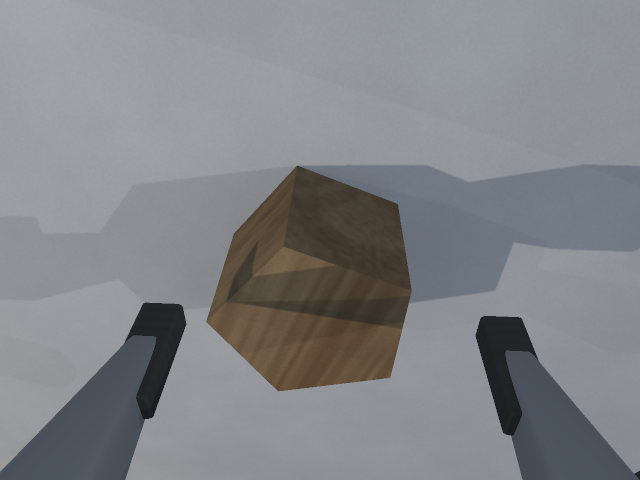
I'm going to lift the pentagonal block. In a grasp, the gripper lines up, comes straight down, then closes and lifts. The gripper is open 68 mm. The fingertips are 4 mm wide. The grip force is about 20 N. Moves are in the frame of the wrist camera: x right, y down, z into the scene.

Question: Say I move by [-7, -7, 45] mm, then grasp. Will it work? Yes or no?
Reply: Yes

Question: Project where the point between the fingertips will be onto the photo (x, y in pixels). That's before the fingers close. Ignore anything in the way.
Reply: [305, 276]
